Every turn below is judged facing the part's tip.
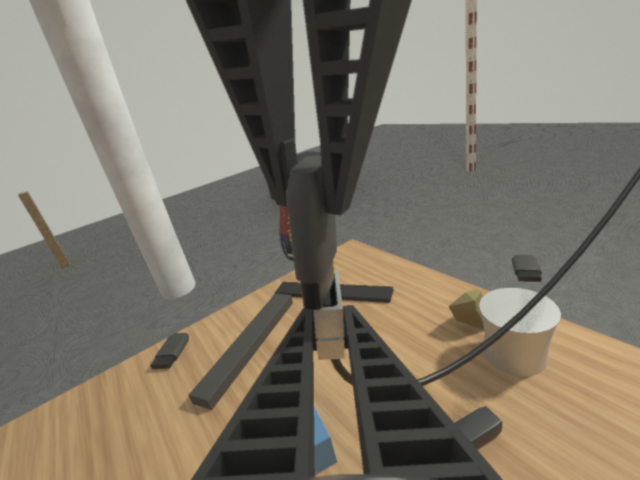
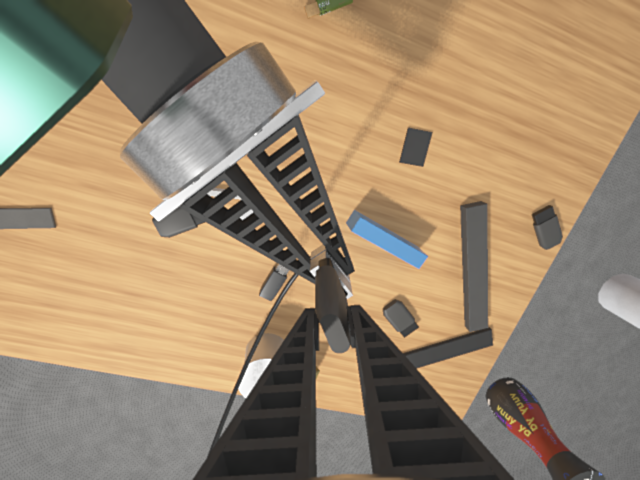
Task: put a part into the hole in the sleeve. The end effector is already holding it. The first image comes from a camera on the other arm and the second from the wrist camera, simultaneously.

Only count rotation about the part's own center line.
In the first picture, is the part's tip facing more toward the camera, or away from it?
away
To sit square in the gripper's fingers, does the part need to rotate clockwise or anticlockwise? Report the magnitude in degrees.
anticlockwise, 16 degrees
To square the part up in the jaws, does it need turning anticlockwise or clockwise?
anticlockwise
